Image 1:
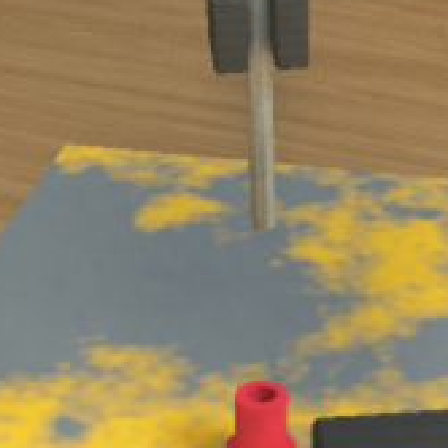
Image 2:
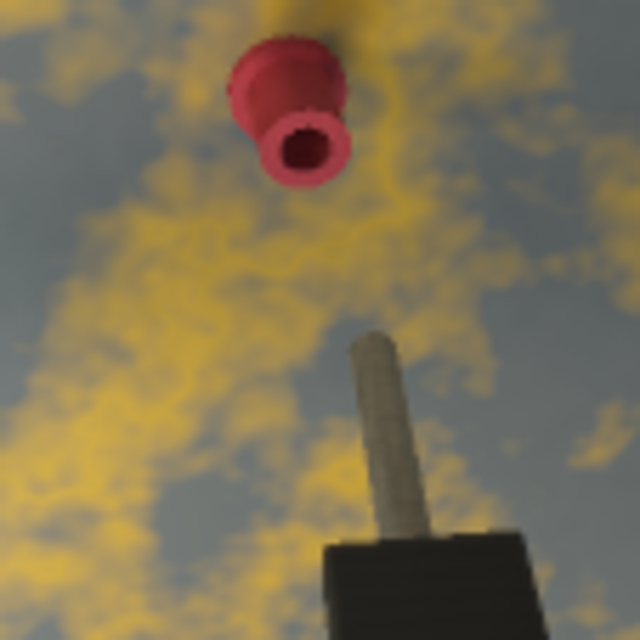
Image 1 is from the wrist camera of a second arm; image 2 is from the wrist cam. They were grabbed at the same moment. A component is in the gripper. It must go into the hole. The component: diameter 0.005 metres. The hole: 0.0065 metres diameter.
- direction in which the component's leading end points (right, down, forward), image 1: [0.00, 0.82, 0.57]
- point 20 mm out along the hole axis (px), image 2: [334, 241]
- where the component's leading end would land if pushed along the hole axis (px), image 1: [261, 393]
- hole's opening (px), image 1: [261, 394]
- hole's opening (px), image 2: [305, 150]
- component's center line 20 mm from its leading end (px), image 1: [260, 137]
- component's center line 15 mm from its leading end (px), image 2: [389, 442]
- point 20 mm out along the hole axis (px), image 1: [262, 313]
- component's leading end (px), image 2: [373, 351]
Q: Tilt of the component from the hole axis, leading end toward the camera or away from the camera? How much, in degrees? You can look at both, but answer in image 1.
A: away, 5°
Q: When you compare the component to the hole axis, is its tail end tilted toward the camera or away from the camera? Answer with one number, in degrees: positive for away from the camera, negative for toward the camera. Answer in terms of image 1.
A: -5
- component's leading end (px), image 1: [262, 224]
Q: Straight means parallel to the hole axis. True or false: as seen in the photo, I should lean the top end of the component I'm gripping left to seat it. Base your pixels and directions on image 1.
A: False
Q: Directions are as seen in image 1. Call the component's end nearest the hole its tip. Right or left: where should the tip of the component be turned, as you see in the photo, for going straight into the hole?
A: left
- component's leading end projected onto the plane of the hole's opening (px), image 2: [309, 149]
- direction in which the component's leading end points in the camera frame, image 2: [-0.08, -0.43, 0.90]
